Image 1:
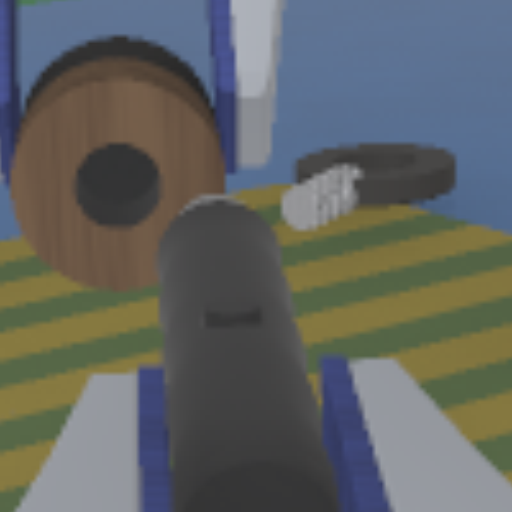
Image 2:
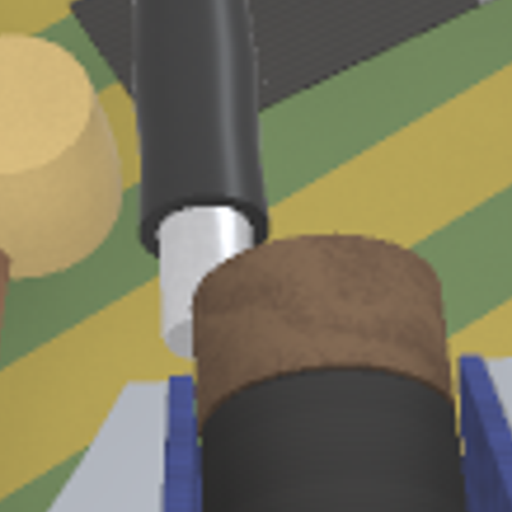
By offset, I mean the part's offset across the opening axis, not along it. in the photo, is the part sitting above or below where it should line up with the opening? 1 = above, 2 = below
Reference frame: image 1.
2
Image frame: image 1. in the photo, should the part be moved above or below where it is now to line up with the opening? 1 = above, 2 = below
1
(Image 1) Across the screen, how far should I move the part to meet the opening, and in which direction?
9 mm to the left
